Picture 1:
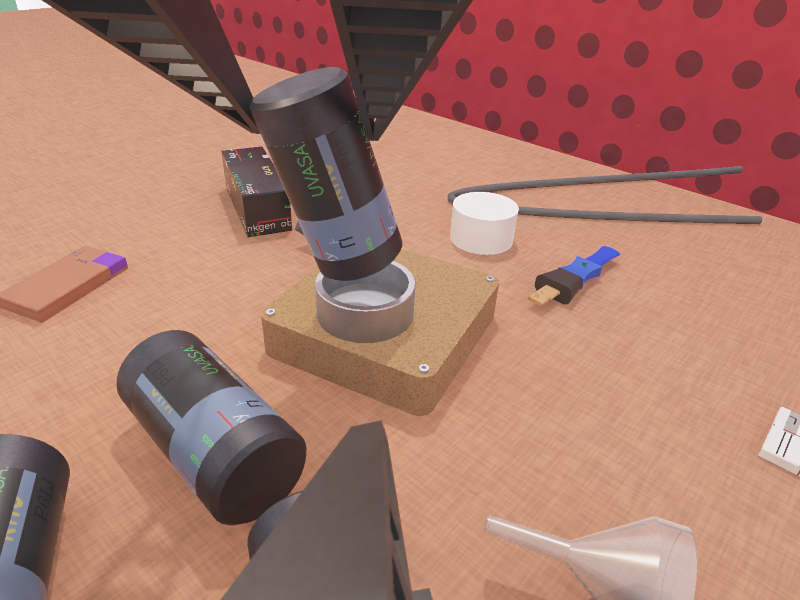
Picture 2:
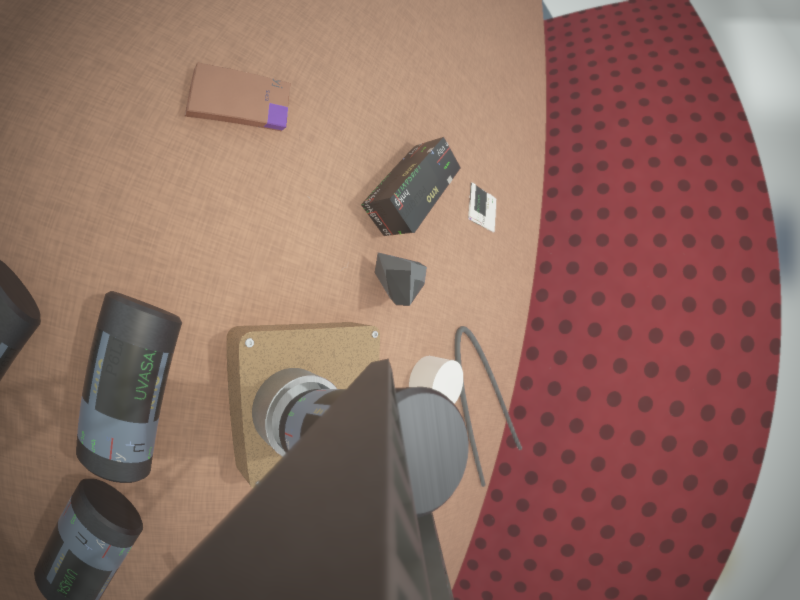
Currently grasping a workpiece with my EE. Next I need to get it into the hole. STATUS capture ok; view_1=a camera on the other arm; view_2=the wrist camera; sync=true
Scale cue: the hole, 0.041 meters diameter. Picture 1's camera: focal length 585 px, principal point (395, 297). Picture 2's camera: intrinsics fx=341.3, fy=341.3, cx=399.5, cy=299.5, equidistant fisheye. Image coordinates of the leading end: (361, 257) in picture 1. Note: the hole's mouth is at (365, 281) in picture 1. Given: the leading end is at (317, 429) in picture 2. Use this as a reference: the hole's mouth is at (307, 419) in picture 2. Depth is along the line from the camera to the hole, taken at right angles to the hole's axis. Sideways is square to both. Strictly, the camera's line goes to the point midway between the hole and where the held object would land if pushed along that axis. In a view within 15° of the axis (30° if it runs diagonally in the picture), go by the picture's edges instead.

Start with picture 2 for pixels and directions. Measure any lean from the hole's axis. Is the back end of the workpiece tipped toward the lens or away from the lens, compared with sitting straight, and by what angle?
Toward the lens, 17°
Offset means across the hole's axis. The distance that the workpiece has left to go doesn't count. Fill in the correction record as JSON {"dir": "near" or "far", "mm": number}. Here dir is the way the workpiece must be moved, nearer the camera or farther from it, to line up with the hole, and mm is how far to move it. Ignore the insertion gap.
{"dir": "far", "mm": 2}
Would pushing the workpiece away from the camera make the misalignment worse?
No
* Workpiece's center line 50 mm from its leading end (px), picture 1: (323, 156)
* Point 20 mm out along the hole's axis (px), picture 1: (365, 244)
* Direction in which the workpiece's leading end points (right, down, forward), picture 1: [0.28, 0.79, 0.54]
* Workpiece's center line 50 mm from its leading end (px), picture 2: (371, 443)
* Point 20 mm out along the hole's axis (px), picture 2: (329, 433)
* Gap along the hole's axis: 14 mm
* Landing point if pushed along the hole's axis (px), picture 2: (302, 420)
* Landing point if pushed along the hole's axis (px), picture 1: (361, 283)
